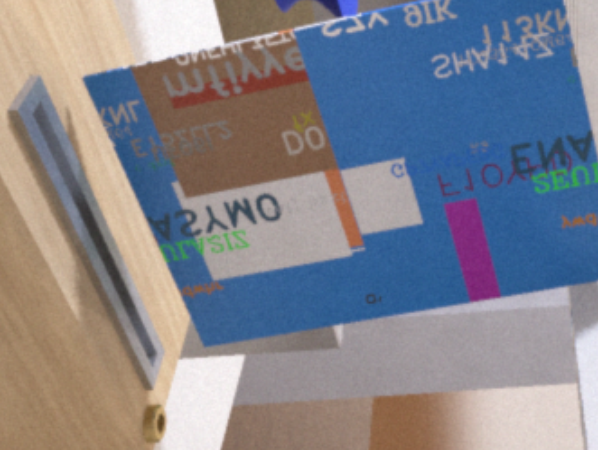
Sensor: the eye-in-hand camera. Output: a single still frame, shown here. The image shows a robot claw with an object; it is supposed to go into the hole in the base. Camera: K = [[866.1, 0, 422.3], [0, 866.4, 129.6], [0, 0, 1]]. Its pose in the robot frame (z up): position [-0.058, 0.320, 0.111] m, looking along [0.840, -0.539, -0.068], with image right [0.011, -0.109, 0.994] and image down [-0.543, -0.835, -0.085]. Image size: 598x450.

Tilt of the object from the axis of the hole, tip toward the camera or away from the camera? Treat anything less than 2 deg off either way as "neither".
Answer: away
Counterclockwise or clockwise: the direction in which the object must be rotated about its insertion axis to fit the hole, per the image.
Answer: counterclockwise
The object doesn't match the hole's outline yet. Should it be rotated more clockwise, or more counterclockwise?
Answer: It should be rotated more counterclockwise.
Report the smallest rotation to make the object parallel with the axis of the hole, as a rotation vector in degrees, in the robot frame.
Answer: [8, 1, 0]
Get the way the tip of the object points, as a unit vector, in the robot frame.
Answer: [0.01, -0.14, -0.99]
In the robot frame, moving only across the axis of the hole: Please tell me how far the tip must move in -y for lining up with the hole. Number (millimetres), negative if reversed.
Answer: -0.9
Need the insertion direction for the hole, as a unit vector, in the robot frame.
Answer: [0.00, 0.00, -1.00]
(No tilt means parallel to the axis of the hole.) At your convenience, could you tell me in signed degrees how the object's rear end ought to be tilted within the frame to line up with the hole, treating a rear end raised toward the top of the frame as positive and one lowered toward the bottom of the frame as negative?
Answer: -6°
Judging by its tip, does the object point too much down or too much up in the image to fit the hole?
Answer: down
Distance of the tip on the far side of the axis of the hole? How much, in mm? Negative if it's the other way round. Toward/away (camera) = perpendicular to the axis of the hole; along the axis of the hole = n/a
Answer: 6.4
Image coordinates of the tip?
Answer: (148, 222)
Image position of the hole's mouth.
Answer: (103, 249)
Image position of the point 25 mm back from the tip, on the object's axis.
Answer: (289, 194)
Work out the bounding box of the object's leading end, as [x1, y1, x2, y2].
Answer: [84, 83, 202, 341]
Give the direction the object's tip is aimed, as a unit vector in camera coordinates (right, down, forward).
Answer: [-0.97, 0.19, 0.15]
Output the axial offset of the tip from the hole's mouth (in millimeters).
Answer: 5.0
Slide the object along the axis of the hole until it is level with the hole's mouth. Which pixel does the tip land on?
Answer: (118, 224)
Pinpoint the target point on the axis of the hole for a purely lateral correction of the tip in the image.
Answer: (133, 247)
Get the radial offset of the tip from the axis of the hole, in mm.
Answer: 7.5
